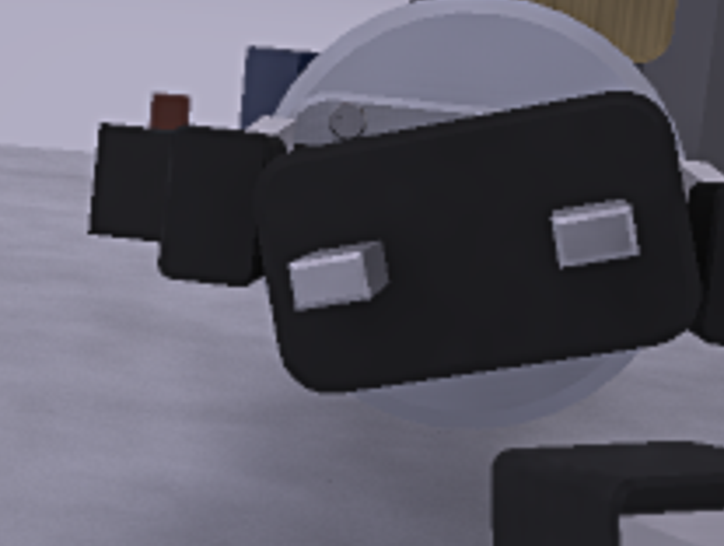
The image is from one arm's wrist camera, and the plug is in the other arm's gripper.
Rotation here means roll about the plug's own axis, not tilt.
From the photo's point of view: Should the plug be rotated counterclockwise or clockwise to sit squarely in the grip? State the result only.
Clockwise

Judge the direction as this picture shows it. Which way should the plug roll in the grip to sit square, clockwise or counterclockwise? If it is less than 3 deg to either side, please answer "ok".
Clockwise

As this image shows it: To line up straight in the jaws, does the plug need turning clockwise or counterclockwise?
Clockwise
